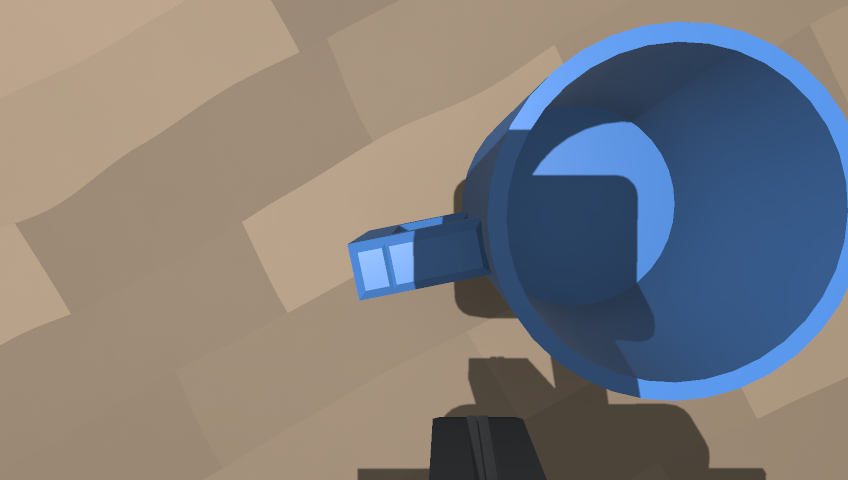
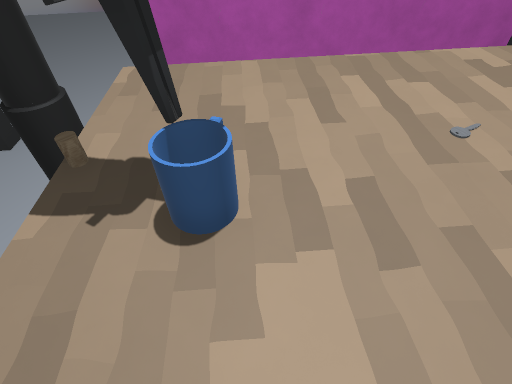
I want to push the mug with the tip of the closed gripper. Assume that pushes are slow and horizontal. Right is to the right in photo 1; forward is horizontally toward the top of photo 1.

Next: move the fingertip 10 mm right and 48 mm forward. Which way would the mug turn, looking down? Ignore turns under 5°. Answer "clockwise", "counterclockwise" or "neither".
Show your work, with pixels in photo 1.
The push goes from (476, 428) to (528, 193).
In photo 1, it goes mostly up.
The center of mass is at (579, 214). Projected to the push's height, it's at (625, 220).
The push's line passes left of the center of mass.
Pushing up, left of the center of mass, turns it clockwise.
Answer: clockwise
